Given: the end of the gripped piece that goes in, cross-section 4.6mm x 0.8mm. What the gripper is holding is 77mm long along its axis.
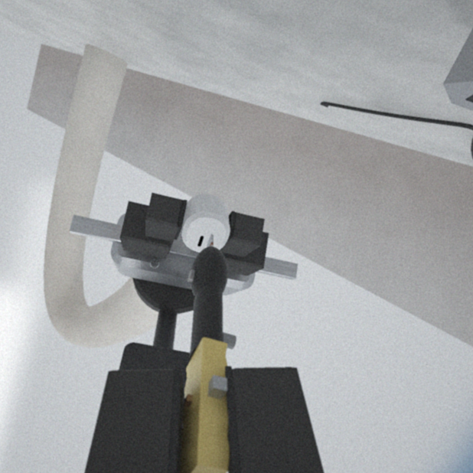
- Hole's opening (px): [200, 241]
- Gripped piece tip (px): [210, 236]
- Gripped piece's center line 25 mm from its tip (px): [208, 284]
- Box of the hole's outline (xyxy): [197, 235, 203, 246]
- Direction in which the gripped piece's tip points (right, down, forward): [0.02, -0.60, 0.80]
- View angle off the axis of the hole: 34°
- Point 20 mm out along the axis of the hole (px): [200, 273]
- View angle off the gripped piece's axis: 33°
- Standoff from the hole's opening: 15.0 mm
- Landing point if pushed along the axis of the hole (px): [209, 214]
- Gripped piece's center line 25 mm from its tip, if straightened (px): [212, 285]

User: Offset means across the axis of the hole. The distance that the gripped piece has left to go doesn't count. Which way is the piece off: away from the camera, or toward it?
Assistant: toward

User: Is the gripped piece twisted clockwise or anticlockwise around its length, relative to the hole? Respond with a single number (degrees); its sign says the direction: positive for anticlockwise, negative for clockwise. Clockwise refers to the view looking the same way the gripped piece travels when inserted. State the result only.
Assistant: -4

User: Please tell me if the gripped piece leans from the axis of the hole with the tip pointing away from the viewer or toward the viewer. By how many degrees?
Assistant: 1° away

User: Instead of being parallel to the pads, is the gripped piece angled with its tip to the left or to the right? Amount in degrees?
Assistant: 3° right

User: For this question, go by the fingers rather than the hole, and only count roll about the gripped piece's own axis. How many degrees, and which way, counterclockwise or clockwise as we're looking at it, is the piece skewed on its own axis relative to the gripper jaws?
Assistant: 20 degrees clockwise

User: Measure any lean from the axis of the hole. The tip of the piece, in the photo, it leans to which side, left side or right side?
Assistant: right

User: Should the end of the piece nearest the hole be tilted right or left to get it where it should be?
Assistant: left

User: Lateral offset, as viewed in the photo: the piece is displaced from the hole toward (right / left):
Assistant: Right

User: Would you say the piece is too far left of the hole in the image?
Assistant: No

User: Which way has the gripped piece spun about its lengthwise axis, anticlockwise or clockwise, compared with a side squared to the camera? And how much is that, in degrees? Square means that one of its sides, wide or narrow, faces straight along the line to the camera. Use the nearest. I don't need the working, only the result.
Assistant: 19° clockwise
